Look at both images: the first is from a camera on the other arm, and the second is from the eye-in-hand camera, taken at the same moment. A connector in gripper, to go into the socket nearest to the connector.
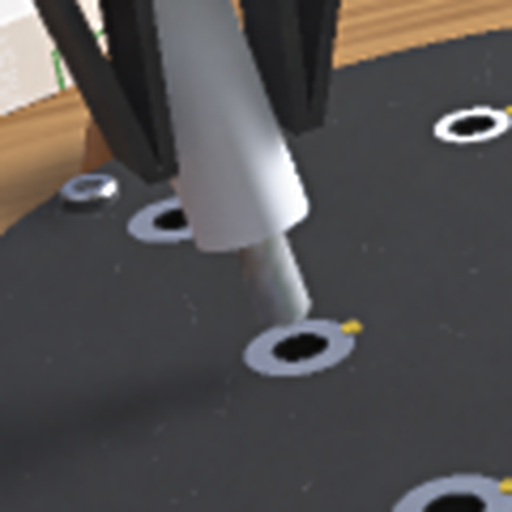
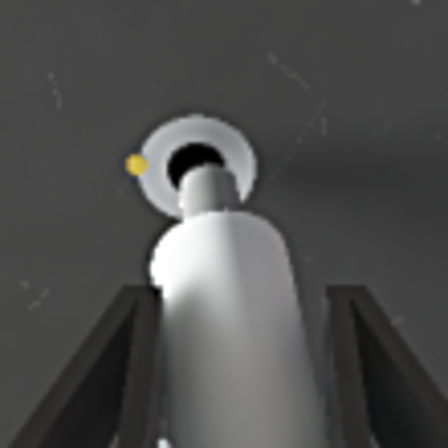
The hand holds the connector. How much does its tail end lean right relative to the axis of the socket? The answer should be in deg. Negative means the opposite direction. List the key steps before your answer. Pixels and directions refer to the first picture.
Tip at (287, 320)
30 mm back along its center line: (187, 54)
If it were straight, that would be at (237, 53)
The difference has a component of 50.0 px left
At about 10.26 px/mm, that's 50.0 / 10.26 = 4.9 mm
Its tail end leans asin(4.9 / 30) = 9° that way, so its tip points right
Answer: -9
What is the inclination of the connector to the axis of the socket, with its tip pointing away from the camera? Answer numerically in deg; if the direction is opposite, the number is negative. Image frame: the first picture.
-7
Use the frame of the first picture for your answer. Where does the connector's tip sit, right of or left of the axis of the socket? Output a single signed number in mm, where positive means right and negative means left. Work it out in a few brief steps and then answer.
Tip at (287, 320), socket at (300, 347)
Gap along the axis ≈ 4.1 mm
Pushed straight in, it lands at (293, 354)
Its miss has a component of 7.2 px left
Scale that way ≈ 9.71 px/mm
Offset = 7.2 / 9.71 = 0.7 mm
Answer: -0.7
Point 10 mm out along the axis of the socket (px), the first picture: (284, 263)
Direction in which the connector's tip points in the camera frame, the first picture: [0.29, 0.89, 0.34]
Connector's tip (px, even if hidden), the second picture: (208, 182)
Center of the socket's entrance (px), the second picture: (196, 169)
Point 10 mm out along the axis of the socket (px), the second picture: (195, 223)
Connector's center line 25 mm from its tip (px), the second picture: (239, 389)
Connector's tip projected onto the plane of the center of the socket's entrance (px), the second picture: (208, 161)
